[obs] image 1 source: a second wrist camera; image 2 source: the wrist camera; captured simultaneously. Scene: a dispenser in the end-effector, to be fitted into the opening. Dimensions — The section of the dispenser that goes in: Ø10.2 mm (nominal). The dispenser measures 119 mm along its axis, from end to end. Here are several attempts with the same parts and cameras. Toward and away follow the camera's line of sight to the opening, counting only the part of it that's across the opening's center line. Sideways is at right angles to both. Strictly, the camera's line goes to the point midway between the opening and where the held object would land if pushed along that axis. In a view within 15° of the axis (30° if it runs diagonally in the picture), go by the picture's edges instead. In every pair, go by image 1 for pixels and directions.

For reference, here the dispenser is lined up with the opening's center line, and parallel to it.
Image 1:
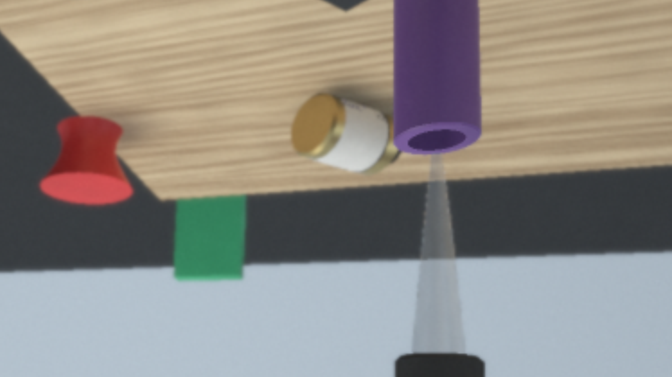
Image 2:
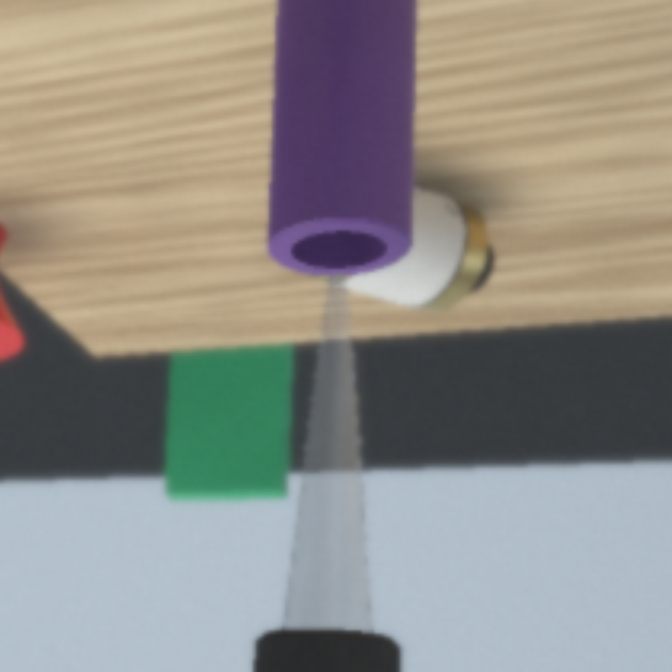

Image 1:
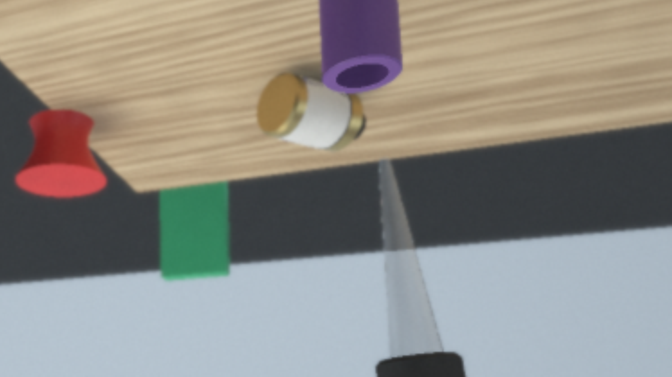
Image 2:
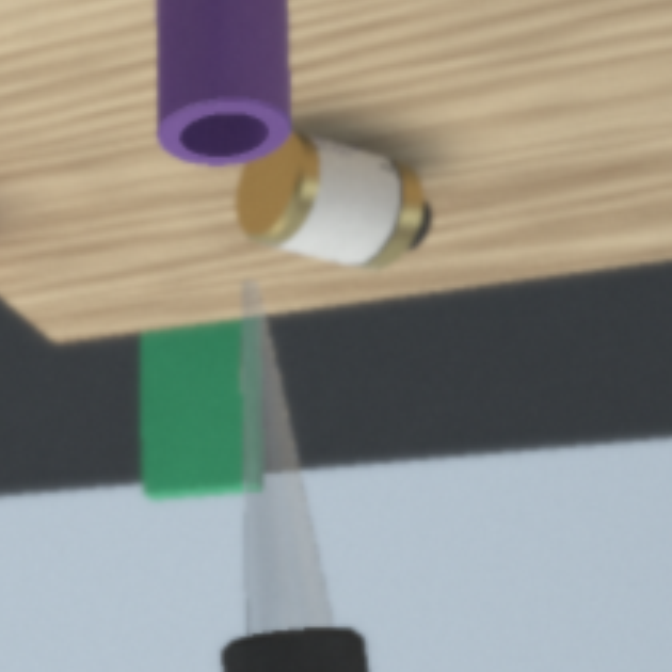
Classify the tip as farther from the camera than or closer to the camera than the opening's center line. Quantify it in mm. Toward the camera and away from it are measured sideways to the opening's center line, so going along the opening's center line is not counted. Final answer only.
Closer, 2.2 mm
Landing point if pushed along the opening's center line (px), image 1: (378,68)
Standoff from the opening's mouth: 20.7 mm

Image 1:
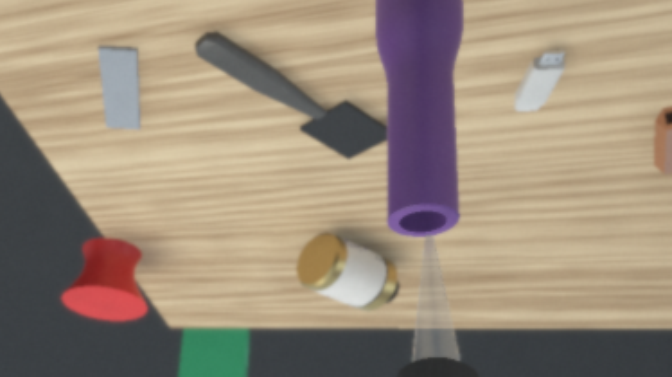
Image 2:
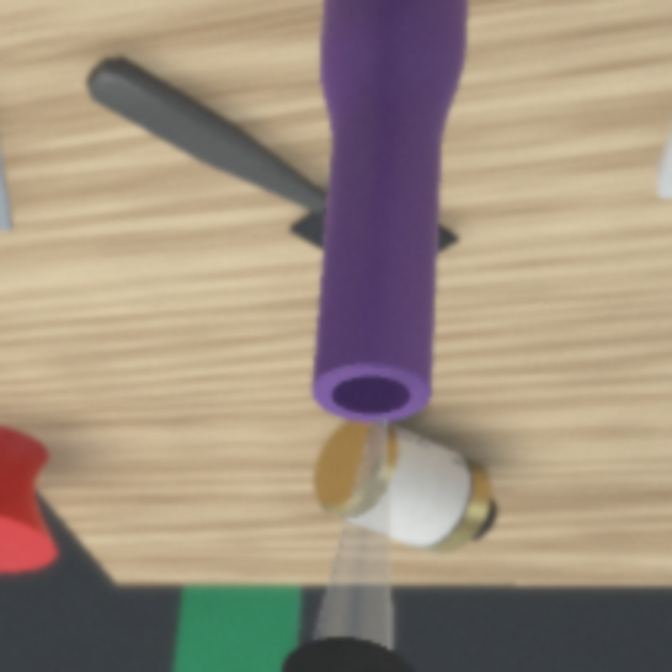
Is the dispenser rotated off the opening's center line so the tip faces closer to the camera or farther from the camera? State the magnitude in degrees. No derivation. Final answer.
Farther, 17 deg
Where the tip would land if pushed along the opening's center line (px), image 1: (428,221)
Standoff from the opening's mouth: 4.4 mm

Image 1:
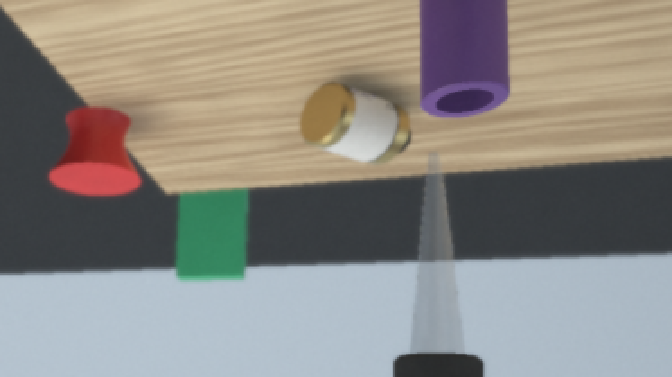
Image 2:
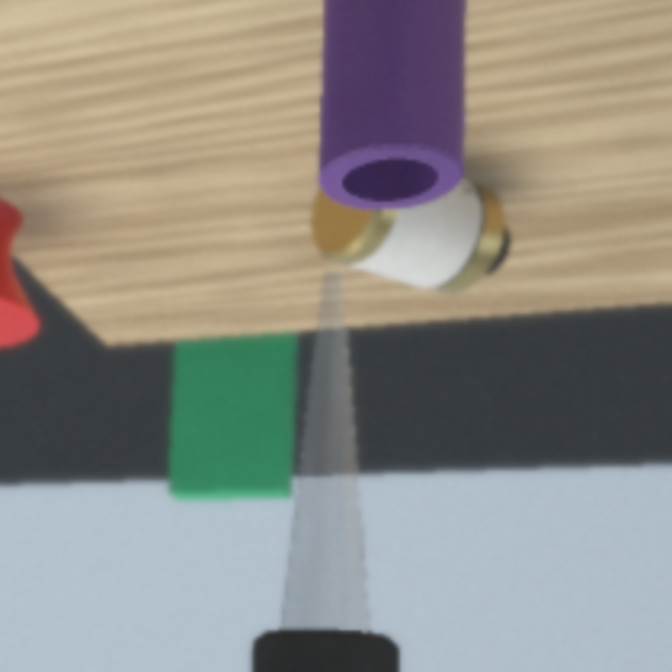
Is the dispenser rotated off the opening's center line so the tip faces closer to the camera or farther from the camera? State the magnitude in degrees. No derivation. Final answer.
Closer, 1 deg
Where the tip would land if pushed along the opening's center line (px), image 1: (433,100)
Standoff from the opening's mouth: 11.8 mm

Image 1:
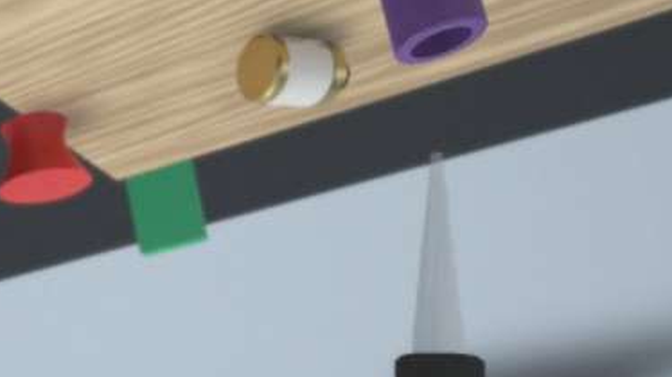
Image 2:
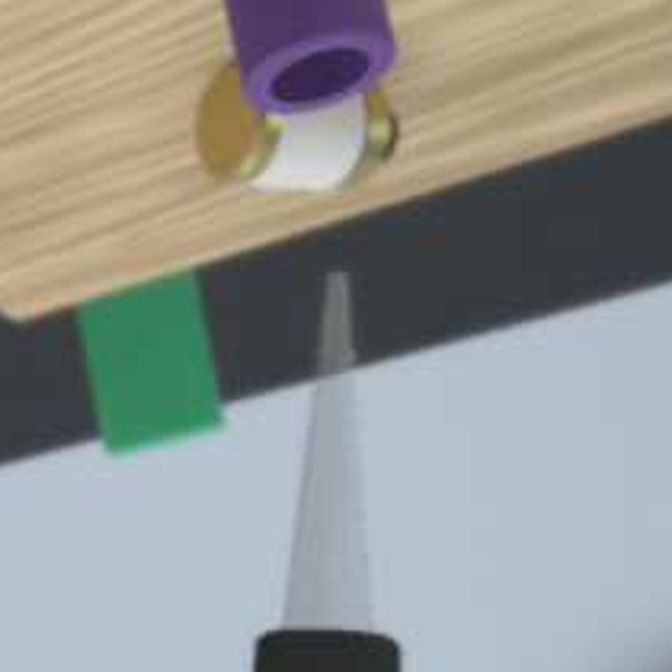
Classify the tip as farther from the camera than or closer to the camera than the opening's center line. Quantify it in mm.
Farther, 12.6 mm
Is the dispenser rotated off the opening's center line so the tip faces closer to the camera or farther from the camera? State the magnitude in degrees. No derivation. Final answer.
Farther, 8 deg
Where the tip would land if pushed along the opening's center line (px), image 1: (416,75)
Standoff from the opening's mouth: 17.7 mm
